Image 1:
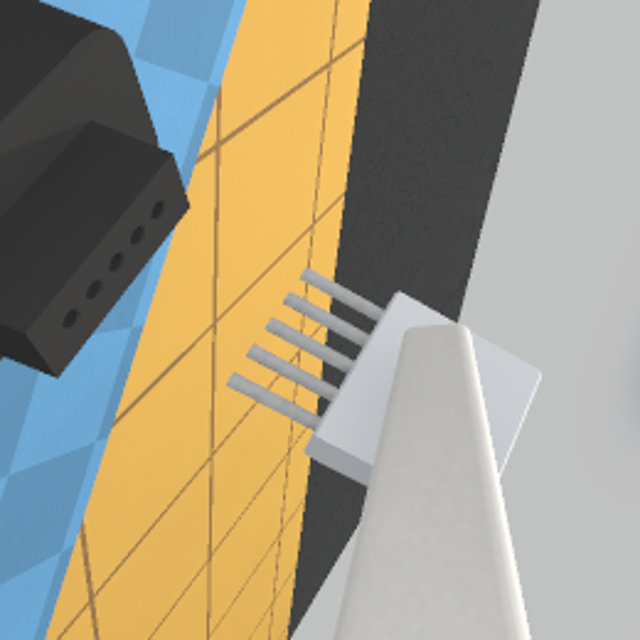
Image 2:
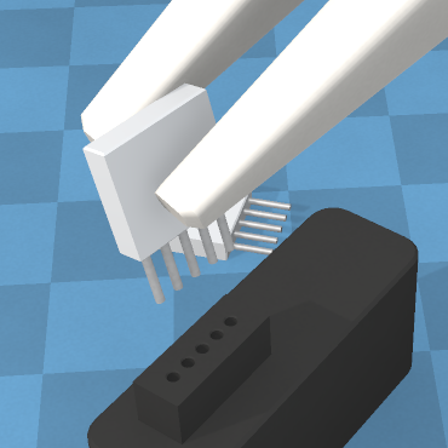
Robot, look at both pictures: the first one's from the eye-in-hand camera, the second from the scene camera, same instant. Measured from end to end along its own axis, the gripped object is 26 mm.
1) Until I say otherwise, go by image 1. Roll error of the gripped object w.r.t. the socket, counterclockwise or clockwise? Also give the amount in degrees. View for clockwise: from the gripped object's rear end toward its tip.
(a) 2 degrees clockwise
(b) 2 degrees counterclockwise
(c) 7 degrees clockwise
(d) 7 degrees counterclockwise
c
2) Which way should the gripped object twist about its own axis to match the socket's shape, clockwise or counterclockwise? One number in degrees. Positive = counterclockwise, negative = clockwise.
7
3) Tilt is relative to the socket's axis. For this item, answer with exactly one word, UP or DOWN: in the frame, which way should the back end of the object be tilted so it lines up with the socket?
UP
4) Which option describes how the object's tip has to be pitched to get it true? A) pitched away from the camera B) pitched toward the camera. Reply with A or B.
A
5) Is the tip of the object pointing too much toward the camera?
Yes
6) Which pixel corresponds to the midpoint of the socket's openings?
[116, 263]
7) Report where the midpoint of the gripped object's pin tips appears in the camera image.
[268, 323]
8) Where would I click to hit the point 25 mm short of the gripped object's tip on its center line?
[495, 445]
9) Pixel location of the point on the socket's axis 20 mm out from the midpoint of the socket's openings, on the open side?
[309, 340]
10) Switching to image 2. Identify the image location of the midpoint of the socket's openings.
[202, 347]
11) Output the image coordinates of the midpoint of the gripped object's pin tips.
[196, 274]
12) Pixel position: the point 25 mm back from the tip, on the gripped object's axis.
[147, 124]
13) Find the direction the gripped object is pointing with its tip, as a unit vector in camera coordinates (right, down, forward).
[0.18, 0.78, 0.59]
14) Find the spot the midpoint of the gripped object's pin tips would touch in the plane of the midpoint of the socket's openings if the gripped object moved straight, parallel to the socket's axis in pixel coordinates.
[203, 348]
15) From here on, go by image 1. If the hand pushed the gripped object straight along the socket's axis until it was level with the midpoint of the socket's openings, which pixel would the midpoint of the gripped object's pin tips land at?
[116, 261]
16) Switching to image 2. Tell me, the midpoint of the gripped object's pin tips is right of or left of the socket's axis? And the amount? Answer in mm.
right, 0.1 mm
